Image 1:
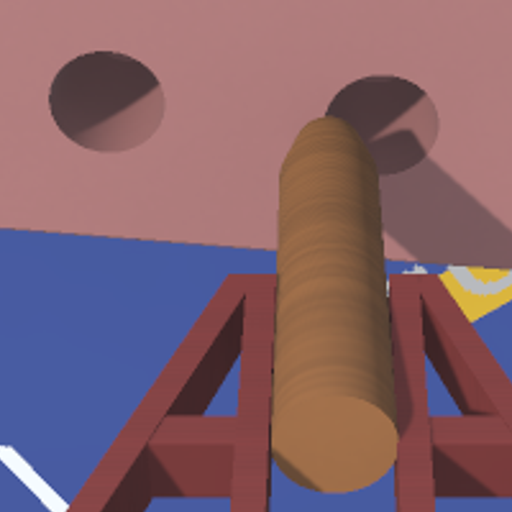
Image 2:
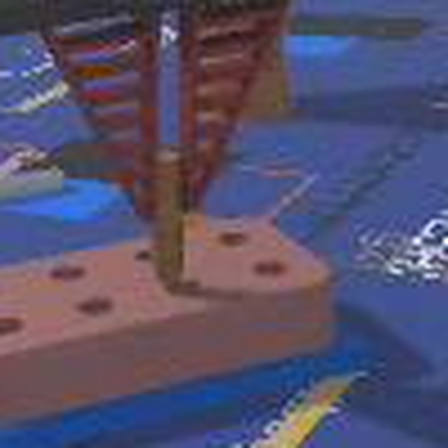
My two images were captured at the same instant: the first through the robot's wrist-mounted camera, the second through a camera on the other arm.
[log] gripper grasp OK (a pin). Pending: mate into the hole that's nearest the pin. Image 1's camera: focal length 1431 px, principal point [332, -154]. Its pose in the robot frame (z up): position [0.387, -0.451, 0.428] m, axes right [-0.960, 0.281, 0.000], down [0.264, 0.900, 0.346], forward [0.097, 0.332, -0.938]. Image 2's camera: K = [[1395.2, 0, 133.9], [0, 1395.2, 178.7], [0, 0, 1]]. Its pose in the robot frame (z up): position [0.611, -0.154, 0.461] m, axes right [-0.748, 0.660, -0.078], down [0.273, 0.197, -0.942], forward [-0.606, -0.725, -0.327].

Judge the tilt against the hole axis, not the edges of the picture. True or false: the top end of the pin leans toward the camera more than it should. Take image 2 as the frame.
True

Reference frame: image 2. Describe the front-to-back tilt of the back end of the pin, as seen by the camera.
Leaning toward the camera

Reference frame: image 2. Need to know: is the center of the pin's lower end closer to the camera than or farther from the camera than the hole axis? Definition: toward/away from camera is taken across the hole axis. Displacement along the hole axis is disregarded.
closer
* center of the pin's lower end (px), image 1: [328, 143]
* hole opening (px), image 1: [381, 125]
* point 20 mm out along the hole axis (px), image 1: [390, 274]
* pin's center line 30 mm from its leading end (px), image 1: [334, 415]
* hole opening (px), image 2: [185, 287]
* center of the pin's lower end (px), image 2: [168, 280]
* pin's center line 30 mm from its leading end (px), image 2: [163, 165]
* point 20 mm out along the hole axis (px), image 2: [180, 211]
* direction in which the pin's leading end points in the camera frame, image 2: [0.05, 0.93, 0.35]
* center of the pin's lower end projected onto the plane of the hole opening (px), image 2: [169, 291]
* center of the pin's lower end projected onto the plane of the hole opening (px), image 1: [328, 125]

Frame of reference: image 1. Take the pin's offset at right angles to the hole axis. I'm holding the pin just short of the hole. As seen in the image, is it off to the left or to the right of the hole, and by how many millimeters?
To the left, 4.5 mm
